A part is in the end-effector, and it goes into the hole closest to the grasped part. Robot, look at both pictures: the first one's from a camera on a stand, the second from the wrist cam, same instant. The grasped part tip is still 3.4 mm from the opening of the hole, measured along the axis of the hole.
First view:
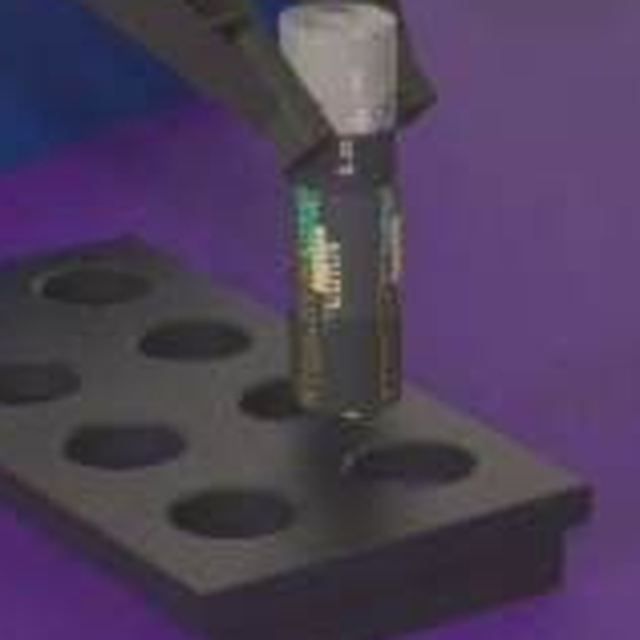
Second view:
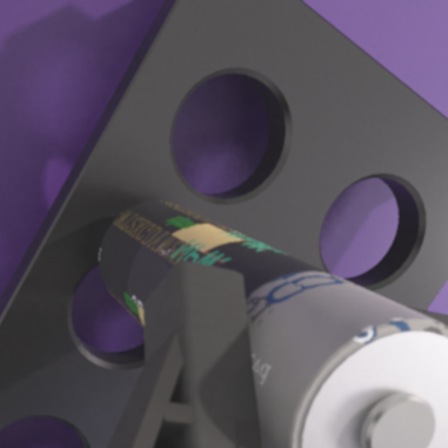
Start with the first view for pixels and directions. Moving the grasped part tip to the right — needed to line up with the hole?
No
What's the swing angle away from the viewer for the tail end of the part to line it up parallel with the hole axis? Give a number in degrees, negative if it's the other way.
1
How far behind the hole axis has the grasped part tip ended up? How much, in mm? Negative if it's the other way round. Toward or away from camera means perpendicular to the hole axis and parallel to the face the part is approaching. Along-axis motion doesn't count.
-7.3
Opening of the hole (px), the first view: x=298, y=399
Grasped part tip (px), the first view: x=346, y=396
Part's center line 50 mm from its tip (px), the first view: x=339, y=108
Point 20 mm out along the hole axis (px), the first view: x=294, y=287
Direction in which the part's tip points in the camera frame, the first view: [-0.06, 0.88, 0.47]
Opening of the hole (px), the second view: x=128, y=312
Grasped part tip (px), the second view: x=152, y=256
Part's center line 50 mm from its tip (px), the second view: x=303, y=363
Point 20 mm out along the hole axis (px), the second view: x=164, y=352
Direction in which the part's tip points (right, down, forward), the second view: [-0.23, -0.34, 0.91]
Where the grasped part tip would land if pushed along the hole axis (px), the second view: x=146, y=252
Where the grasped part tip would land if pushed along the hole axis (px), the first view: x=346, y=414
